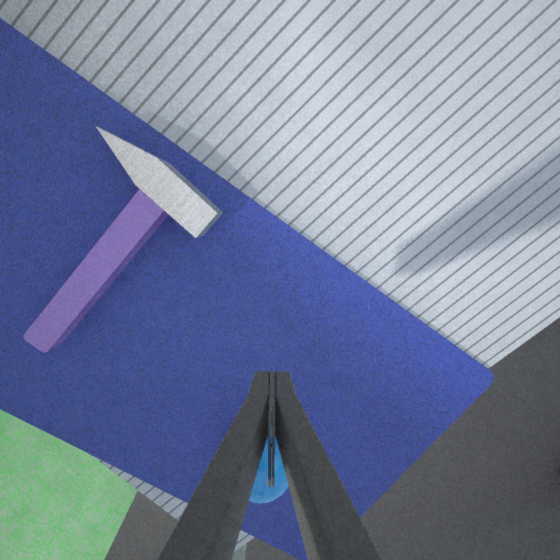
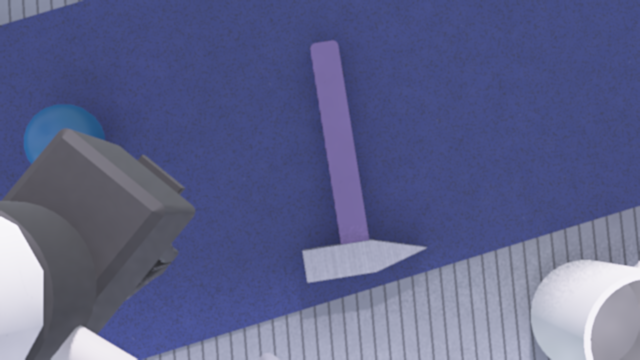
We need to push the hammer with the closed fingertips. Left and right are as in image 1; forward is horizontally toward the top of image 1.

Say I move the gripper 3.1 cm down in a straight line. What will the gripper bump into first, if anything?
Nothing
